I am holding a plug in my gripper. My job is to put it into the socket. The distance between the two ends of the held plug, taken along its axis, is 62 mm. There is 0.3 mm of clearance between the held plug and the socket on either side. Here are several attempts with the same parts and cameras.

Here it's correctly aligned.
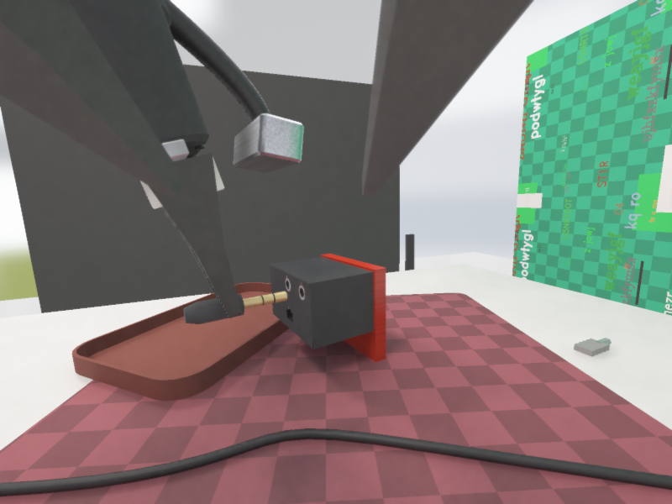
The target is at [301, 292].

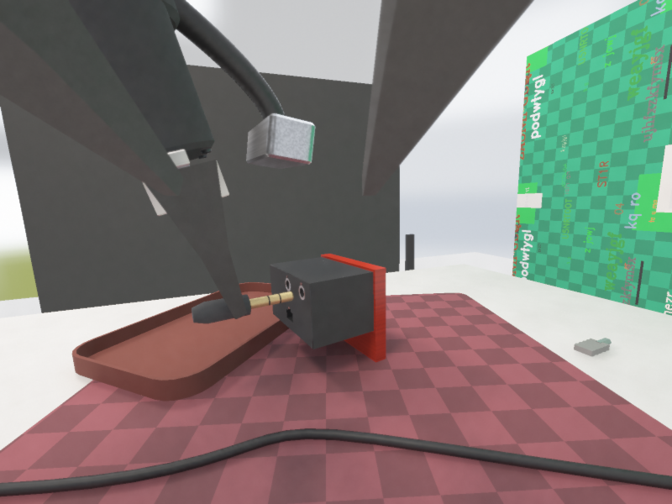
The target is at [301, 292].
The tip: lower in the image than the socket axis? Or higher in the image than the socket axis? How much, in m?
lower, 0.0009 m

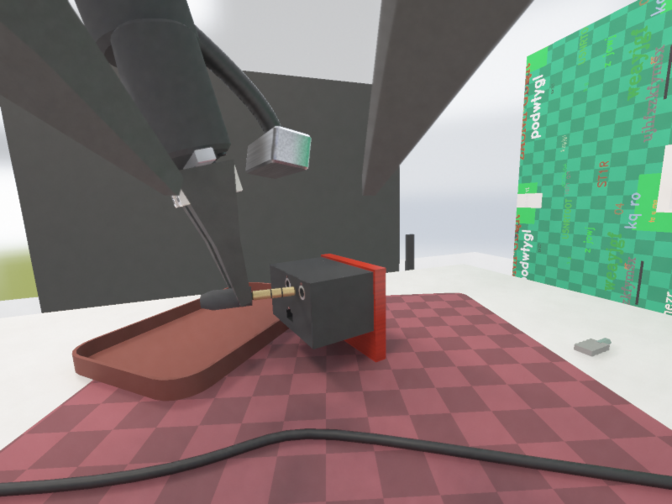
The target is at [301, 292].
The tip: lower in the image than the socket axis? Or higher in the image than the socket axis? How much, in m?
higher, 0.0021 m

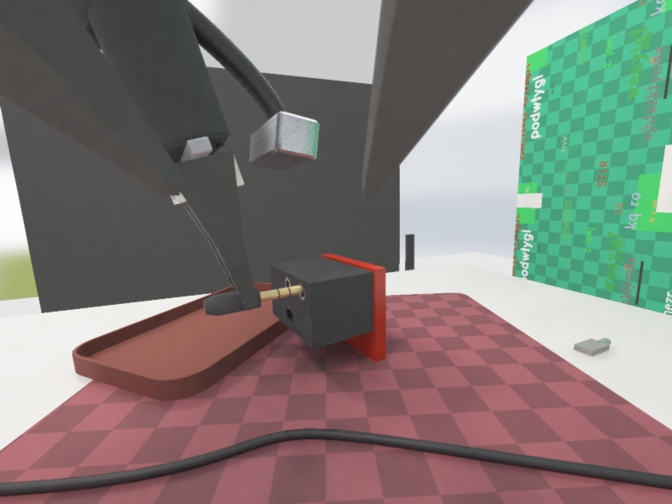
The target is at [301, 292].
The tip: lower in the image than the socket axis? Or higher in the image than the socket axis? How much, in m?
higher, 0.0022 m

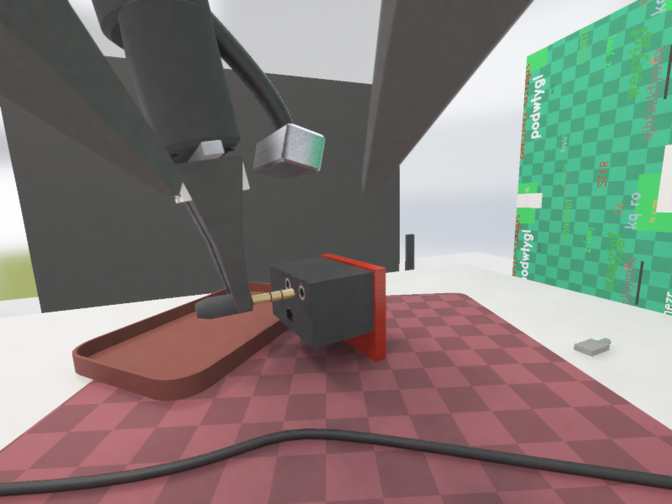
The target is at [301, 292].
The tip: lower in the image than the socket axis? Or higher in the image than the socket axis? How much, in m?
higher, 0.0010 m

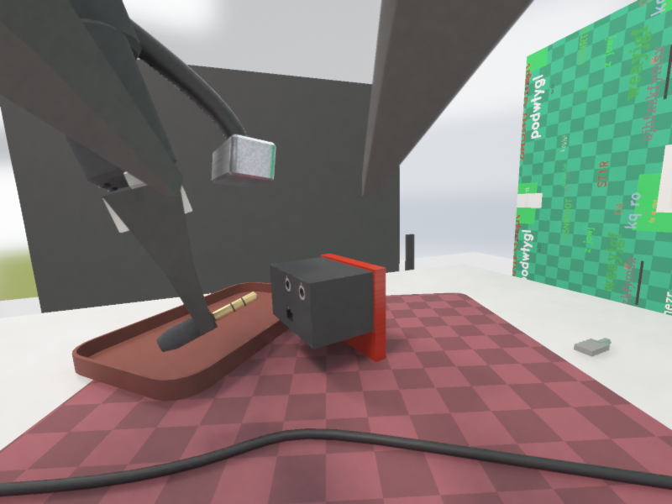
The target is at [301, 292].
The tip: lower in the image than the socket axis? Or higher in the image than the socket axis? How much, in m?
higher, 0.0041 m

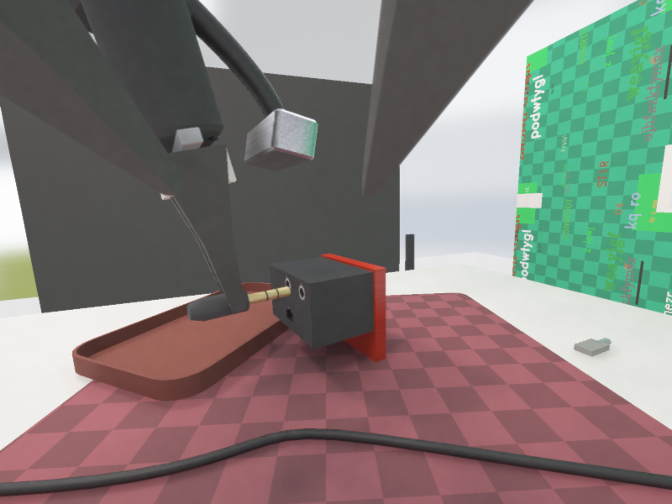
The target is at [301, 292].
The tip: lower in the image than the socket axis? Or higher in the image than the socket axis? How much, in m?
higher, 0.0028 m

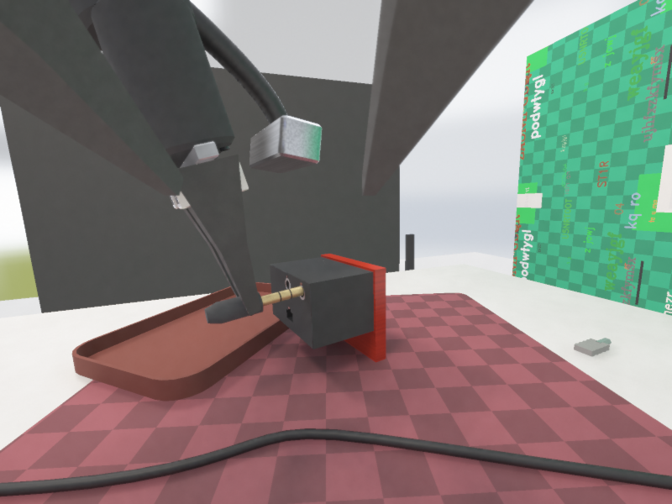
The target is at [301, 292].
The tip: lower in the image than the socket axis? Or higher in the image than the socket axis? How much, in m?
higher, 0.0014 m
